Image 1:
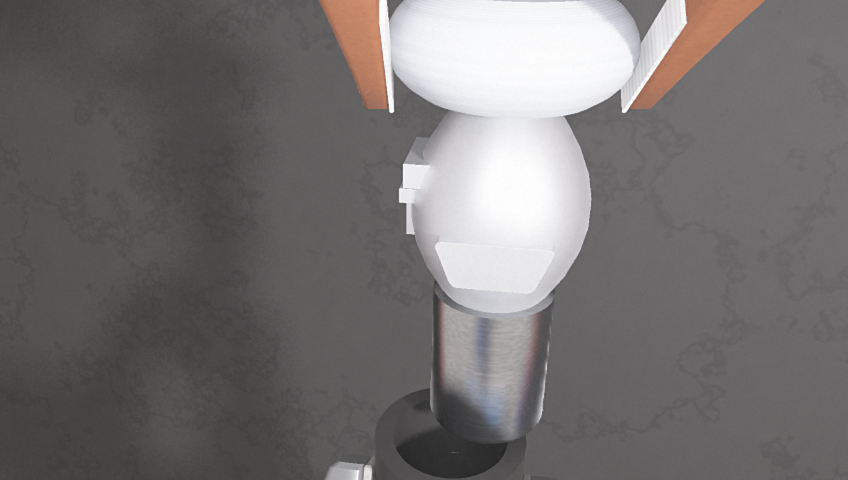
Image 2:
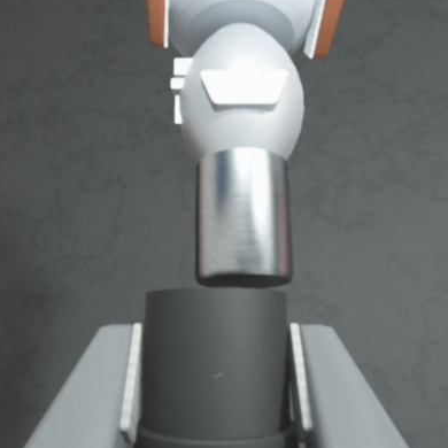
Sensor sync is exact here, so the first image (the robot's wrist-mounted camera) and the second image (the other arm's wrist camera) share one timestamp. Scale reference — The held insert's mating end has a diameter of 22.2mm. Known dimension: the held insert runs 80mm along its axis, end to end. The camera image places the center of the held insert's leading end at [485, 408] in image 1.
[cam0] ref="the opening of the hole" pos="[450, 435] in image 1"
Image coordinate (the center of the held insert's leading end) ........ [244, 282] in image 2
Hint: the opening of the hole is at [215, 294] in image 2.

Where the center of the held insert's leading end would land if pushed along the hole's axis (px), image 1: [484, 420]
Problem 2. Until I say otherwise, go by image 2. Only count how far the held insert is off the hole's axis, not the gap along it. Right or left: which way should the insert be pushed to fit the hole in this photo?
It should be pushed to the left.
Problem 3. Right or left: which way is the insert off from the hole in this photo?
It's off to the right.
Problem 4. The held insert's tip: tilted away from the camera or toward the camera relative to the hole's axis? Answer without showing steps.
Toward
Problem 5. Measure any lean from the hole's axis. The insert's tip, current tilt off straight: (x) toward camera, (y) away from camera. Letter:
x
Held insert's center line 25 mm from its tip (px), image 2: [241, 179]
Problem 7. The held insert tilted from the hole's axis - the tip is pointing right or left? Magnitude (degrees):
0.4° right
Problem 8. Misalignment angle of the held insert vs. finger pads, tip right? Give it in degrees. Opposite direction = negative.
-1.2
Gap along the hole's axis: 0.32 cm
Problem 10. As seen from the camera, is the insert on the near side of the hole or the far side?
far
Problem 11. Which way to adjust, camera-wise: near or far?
Near.
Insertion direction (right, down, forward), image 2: [0.00, 0.98, -0.18]
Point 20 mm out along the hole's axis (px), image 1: [454, 353]
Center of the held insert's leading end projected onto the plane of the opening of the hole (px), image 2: [244, 296]
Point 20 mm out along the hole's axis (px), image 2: [215, 204]
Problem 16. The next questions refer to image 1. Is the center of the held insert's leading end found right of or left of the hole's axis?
Right
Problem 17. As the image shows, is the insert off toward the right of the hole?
Yes
